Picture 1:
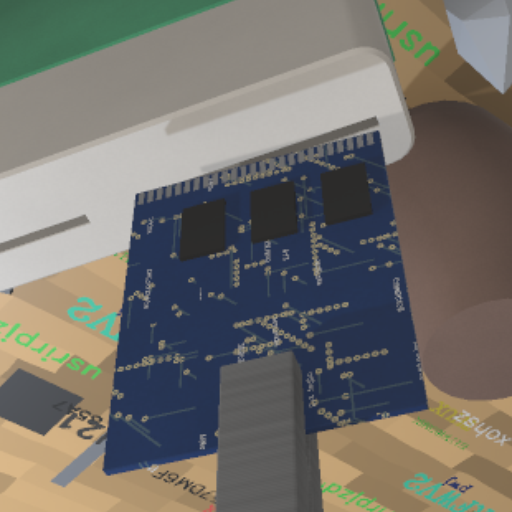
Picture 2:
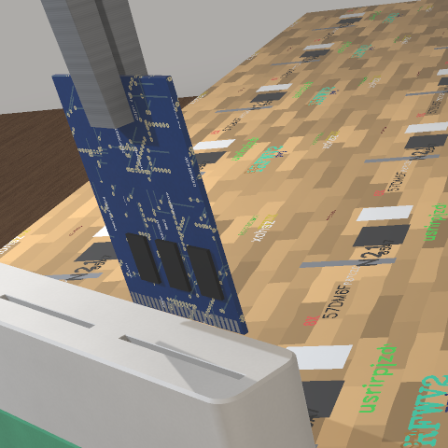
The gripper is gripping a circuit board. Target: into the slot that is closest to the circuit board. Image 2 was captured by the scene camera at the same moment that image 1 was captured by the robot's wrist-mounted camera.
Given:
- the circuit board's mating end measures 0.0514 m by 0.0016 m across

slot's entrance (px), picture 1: (261, 160)
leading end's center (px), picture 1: (255, 165)
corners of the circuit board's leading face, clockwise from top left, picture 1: (138, 192), (375, 130), (377, 136), (141, 198)
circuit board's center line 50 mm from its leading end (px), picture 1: (259, 356)
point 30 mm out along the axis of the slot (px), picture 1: (269, 252)
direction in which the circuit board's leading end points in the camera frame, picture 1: [-0.03, -0.69, 0.72]
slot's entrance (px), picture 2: (178, 355)
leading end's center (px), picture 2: (187, 317)
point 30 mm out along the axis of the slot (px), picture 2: (151, 256)
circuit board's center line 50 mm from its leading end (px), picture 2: (129, 142)
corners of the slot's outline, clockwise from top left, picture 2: (119, 338), (125, 334), (245, 375), (239, 379)
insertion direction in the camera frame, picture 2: [0.13, 0.86, 0.49]
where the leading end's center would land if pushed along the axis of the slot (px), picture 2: (195, 346)
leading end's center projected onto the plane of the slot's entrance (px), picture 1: (253, 138)

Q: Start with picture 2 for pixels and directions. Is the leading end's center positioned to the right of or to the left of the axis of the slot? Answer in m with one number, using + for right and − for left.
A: 0.0051

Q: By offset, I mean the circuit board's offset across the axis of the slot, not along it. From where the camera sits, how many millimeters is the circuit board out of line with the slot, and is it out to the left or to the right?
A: 5.1 mm, to the right

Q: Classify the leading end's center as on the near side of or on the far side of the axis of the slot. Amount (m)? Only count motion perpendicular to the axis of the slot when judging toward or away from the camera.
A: far side, 0.0028 m

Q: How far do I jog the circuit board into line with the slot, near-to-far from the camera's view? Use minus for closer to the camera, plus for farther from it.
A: -2.8 mm

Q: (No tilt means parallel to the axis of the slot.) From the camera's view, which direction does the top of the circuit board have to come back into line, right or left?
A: Right

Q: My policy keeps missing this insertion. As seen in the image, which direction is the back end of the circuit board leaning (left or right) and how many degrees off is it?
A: Left, 3.2 degrees

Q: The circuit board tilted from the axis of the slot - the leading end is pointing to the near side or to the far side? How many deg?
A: near side, 1.2°

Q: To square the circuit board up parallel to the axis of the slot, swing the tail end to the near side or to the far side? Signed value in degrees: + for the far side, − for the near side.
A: -1.2

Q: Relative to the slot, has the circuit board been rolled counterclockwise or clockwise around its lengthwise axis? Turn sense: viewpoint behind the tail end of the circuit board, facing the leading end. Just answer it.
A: clockwise

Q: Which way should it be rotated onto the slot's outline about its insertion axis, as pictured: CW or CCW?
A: CCW
